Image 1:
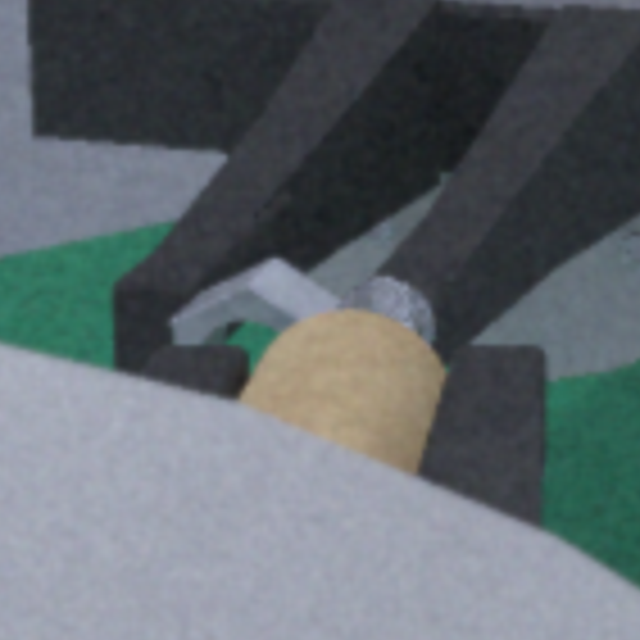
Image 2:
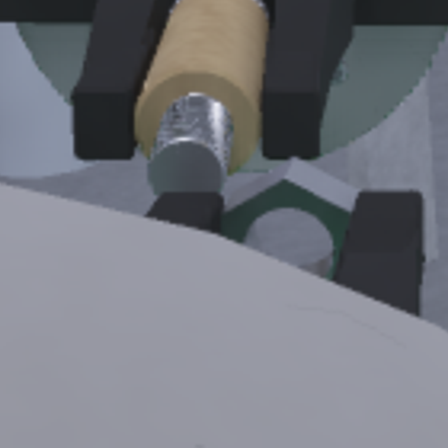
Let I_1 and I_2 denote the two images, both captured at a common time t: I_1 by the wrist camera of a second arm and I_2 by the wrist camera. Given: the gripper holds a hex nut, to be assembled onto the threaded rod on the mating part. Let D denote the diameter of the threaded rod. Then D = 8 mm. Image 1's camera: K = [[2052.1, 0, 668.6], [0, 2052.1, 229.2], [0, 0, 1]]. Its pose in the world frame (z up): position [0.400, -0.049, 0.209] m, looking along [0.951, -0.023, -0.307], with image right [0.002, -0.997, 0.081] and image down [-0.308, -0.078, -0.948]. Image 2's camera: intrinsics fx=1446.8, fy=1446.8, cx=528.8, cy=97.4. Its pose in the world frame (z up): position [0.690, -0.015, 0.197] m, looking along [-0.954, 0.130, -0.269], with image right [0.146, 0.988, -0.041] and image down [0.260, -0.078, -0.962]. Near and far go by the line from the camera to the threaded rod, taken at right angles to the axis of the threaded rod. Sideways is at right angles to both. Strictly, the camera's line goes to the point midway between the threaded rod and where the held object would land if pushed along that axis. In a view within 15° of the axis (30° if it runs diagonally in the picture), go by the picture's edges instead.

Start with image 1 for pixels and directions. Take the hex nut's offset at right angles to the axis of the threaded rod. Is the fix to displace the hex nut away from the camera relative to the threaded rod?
No

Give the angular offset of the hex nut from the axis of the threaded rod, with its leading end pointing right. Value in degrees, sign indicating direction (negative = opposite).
-7

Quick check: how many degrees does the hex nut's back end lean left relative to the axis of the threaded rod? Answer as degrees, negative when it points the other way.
-7

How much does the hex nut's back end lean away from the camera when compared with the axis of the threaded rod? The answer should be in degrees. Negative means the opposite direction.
-4

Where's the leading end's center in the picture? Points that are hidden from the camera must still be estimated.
(249, 372)

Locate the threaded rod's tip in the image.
(384, 325)

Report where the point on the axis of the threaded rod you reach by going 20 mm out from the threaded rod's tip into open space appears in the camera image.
(415, 249)

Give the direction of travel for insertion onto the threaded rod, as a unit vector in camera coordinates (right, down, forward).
[0.00, 0.28, -0.96]

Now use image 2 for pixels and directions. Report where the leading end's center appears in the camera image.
(298, 225)

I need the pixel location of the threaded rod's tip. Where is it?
(186, 174)

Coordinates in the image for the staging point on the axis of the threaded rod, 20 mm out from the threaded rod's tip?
(168, 251)

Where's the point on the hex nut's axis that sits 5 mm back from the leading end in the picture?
(291, 243)

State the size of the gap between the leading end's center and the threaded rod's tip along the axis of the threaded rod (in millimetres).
2 mm

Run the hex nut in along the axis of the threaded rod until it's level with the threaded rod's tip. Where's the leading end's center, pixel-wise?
(298, 217)

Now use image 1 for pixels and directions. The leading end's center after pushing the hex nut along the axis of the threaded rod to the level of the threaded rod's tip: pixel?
(243, 382)
